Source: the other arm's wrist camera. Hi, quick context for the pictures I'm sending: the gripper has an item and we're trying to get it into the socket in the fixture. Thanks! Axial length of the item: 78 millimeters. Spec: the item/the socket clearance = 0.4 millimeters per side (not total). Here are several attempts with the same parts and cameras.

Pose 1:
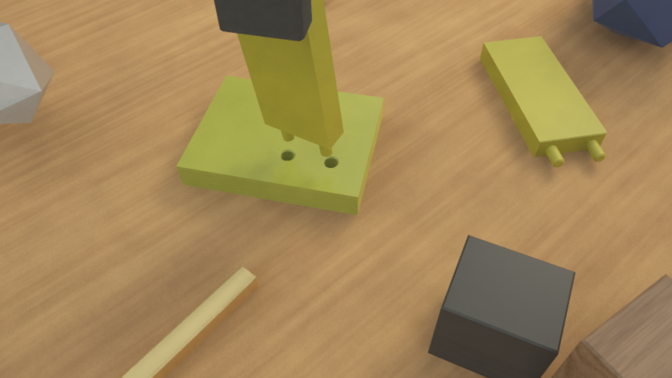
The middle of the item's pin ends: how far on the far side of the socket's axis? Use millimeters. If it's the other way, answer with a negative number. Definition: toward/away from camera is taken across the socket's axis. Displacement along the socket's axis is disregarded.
0

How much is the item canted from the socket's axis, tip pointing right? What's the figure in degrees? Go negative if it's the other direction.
6.2

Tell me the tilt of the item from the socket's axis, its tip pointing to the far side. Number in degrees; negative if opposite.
0.4

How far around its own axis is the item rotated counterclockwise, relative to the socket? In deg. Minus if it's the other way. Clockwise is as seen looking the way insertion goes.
-19.6

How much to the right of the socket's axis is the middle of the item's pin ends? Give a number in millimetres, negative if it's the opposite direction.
0

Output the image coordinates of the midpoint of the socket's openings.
(308, 158)

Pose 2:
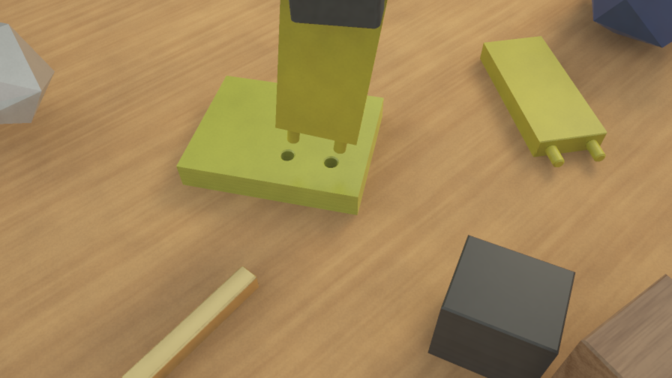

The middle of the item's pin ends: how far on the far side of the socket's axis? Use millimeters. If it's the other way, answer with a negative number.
-4

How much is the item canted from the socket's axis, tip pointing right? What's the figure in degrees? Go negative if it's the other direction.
-7.0

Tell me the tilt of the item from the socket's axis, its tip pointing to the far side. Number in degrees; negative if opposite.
2.2

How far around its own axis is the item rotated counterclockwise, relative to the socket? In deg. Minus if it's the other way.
2.3

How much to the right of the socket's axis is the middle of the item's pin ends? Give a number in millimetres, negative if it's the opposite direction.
3

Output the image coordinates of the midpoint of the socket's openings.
(308, 158)

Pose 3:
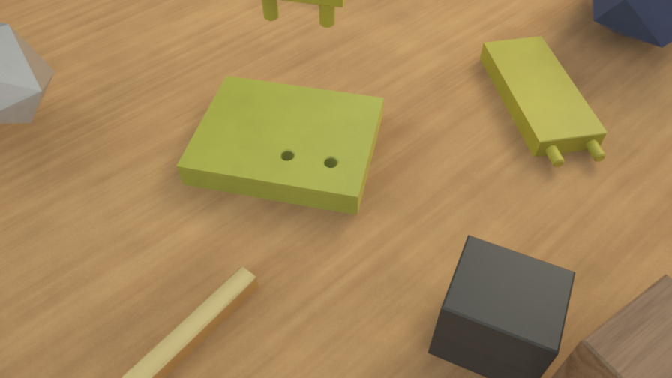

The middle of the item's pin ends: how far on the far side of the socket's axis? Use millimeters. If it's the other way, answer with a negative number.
0

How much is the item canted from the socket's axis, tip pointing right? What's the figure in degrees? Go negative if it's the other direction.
0.0

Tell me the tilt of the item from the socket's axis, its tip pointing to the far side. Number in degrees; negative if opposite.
0.0

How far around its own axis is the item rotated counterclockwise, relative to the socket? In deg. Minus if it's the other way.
0.0

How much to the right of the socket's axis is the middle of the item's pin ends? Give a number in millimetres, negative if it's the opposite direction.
0

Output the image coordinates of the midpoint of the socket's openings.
(308, 158)
